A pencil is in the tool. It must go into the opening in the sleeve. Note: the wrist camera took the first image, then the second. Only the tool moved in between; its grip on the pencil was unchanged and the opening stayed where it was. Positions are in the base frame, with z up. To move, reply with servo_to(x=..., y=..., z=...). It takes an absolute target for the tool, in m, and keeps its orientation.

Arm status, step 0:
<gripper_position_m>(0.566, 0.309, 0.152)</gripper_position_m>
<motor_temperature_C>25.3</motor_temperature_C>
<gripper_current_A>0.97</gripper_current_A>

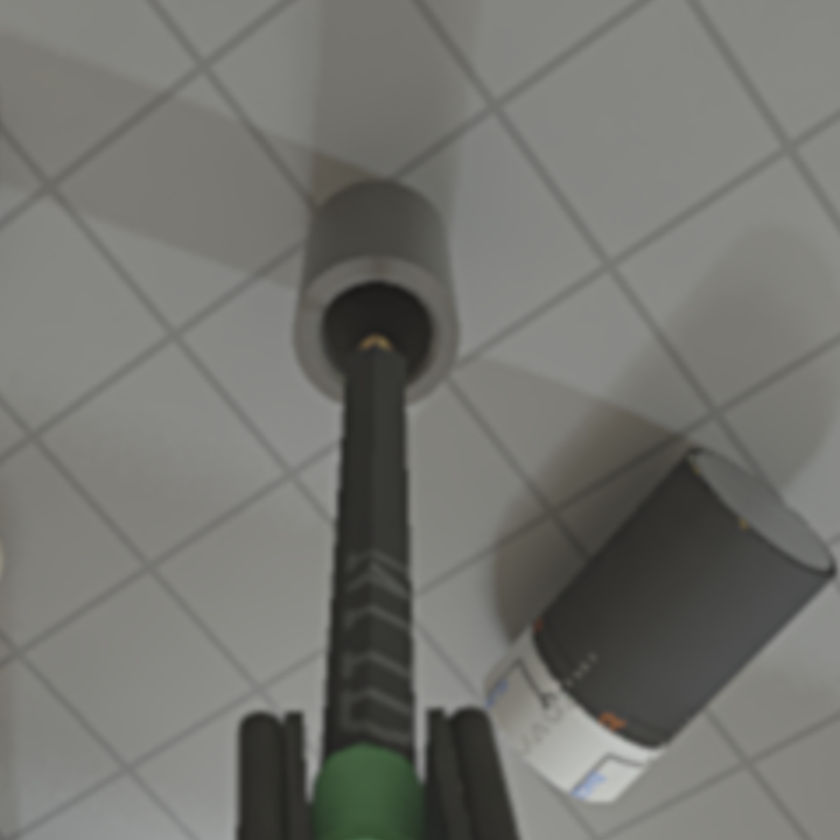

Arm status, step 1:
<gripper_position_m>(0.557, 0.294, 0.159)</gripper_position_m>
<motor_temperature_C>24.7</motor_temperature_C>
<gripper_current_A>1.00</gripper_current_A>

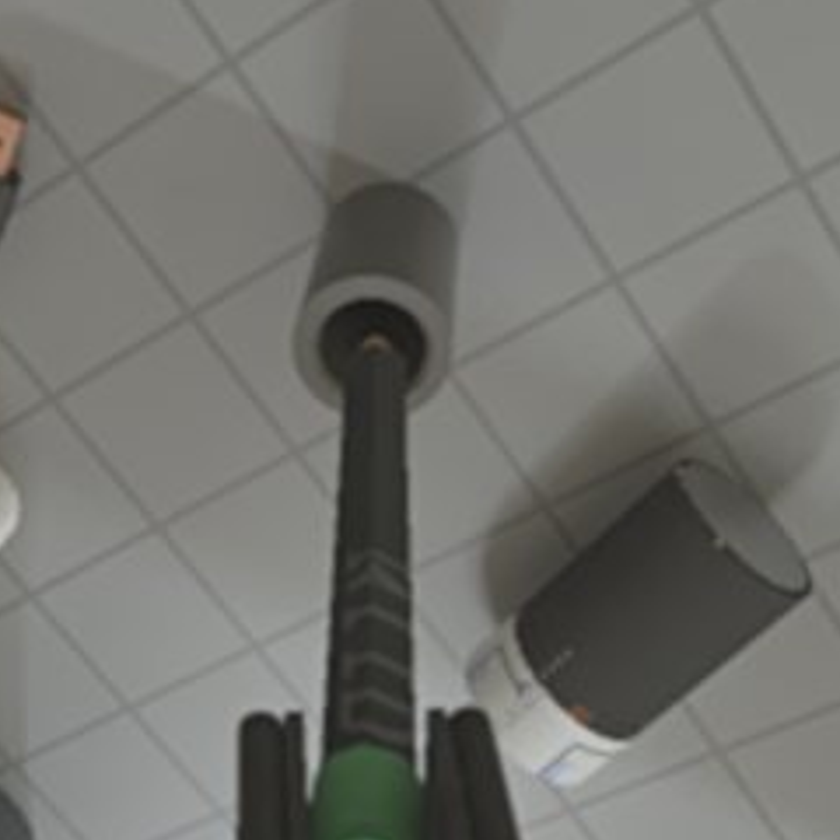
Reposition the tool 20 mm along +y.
servo_to(x=0.557, y=0.314, z=0.159)
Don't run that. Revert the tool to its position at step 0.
servo_to(x=0.566, y=0.309, z=0.152)
